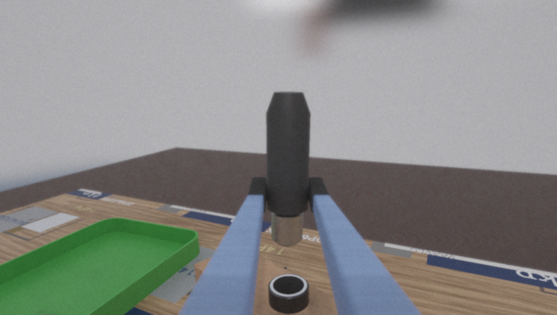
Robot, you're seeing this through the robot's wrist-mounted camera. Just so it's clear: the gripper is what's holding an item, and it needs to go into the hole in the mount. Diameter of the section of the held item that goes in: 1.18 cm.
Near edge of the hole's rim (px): (288, 294)
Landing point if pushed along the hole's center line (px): (288, 284)
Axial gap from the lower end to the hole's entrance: 18.6 mm
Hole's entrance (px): (288, 284)
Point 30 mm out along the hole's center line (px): (286, 213)
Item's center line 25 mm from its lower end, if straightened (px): (284, 178)
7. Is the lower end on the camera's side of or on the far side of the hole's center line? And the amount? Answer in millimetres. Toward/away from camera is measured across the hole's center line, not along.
0.0 mm
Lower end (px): (286, 241)
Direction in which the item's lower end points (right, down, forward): [0.00, 0.97, 0.24]
